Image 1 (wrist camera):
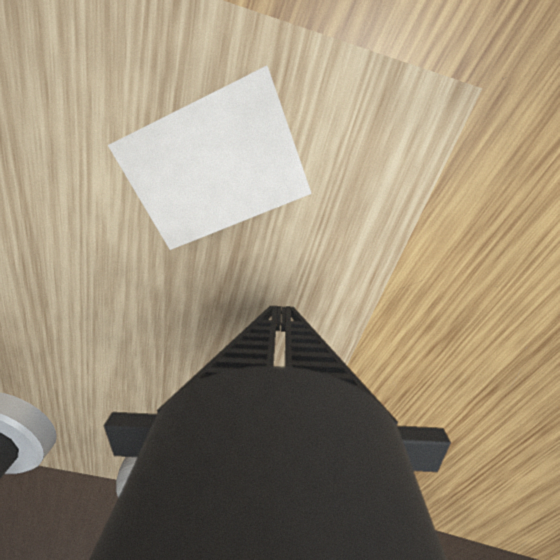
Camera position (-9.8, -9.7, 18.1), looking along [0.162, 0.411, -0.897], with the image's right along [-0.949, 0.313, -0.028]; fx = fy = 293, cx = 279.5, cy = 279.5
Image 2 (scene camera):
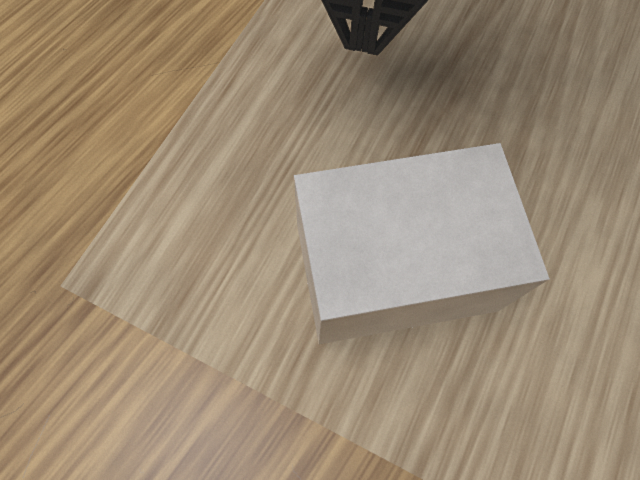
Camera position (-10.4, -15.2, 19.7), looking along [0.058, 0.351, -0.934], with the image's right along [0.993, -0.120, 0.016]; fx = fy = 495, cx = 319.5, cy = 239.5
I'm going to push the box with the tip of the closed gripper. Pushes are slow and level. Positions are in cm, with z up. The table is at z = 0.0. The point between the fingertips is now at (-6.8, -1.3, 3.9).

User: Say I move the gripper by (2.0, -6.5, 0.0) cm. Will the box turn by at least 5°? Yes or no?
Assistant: Yes

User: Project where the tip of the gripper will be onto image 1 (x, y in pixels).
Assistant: (202, 211)

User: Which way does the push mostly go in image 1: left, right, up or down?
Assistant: up

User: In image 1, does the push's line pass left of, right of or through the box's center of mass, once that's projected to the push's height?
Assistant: Left of it
